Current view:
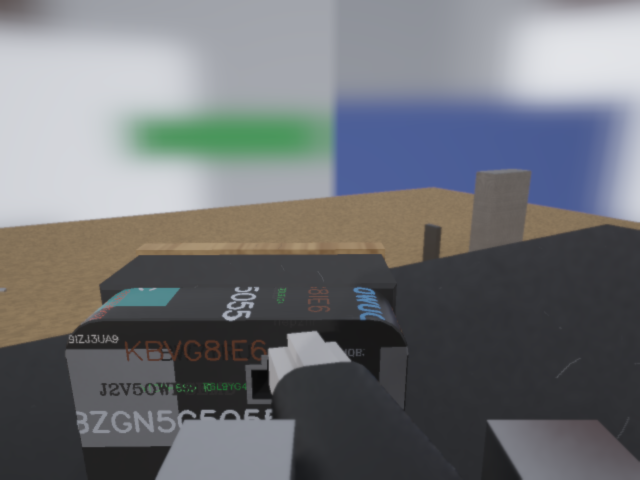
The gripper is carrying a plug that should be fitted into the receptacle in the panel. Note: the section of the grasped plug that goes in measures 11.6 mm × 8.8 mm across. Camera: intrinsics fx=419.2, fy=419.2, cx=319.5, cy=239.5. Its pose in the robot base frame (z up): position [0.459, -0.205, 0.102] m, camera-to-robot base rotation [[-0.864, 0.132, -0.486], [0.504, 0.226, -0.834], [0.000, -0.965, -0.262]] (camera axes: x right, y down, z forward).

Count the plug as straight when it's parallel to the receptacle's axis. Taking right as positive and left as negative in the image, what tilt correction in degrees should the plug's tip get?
12°
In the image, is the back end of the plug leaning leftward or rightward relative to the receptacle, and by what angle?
Rightward, 12°
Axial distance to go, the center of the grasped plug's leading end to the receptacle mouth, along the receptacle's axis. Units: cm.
1.14 cm
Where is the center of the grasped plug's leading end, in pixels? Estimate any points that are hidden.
(302, 363)
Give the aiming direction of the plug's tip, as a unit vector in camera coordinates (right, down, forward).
[-0.24, -0.10, 0.97]
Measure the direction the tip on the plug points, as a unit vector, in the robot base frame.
[-0.28, -0.95, -0.16]
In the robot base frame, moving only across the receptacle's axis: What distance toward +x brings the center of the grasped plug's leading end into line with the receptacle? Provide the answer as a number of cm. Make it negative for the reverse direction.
0.42
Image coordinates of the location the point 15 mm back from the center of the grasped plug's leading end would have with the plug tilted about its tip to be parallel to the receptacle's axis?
(299, 422)
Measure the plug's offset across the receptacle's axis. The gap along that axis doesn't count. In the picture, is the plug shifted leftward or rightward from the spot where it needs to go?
It's shifted rightward.
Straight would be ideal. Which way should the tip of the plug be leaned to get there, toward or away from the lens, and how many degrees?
Toward the lens, 11°
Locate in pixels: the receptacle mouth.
(281, 384)
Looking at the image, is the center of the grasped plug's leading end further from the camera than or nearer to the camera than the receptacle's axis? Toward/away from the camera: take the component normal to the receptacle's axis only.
Nearer
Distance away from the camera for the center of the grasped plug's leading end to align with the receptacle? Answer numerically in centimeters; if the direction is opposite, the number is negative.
1.23
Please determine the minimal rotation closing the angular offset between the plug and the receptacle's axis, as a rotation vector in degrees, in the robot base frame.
[-8, 5, -13]
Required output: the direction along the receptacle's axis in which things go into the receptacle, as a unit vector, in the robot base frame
[-0.49, -0.87, 0.00]
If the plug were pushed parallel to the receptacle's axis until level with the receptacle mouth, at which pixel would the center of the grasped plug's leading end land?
(304, 331)
